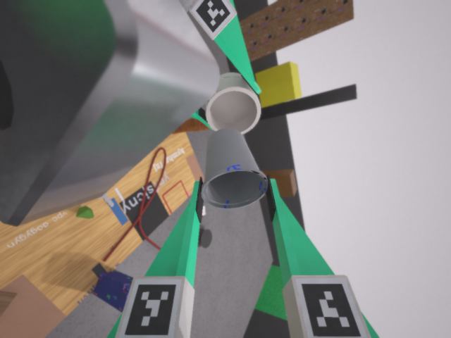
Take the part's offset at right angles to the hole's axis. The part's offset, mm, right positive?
-7.3 mm

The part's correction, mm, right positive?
7.3 mm

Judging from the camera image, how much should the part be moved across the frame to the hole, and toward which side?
7.3 mm toward the right

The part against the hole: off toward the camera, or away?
away

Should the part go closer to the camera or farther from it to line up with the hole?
Closer

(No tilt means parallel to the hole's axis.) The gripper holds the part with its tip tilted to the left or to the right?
The tip is tilted to the left.
